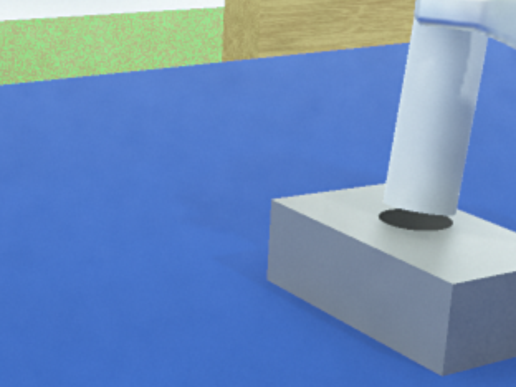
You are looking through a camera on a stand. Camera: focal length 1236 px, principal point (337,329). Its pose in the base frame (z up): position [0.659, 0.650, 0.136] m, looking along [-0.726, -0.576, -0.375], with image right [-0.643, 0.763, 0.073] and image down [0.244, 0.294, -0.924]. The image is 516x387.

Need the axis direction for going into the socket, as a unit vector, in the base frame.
[0.00, 0.00, -1.00]
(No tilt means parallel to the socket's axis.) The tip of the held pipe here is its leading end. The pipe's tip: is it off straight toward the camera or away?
Toward, by 10°.
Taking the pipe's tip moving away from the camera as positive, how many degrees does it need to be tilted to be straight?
10°
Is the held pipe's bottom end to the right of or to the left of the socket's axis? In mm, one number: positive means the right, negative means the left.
1
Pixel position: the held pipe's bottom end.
(419,208)
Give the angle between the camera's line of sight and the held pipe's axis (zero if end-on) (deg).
84°
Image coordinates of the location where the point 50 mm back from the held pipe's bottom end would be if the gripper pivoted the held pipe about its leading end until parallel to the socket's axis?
(436,44)
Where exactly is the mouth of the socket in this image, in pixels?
(415,219)
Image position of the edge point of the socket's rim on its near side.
(414,230)
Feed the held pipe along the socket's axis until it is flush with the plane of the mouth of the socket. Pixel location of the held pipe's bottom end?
(418,216)
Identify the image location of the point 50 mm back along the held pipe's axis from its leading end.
(448,43)
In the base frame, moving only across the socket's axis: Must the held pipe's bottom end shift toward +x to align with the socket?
yes
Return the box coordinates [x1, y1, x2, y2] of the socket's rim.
[378, 208, 453, 231]
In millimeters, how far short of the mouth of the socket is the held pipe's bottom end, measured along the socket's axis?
3 mm
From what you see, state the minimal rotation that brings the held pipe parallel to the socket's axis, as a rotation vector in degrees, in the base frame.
[-2, 11, 0]
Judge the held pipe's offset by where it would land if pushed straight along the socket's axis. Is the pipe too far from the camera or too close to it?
Too far from the camera, by 3 mm.
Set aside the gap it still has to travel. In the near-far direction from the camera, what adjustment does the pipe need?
Move it nearer the camera.
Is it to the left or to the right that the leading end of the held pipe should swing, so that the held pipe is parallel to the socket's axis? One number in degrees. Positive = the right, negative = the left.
4
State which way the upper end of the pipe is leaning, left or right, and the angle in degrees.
Right, 4 degrees
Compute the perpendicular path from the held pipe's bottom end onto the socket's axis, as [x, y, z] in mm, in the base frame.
[2.8, 1.1, 0.0]
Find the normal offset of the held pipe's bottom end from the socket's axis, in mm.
3 mm
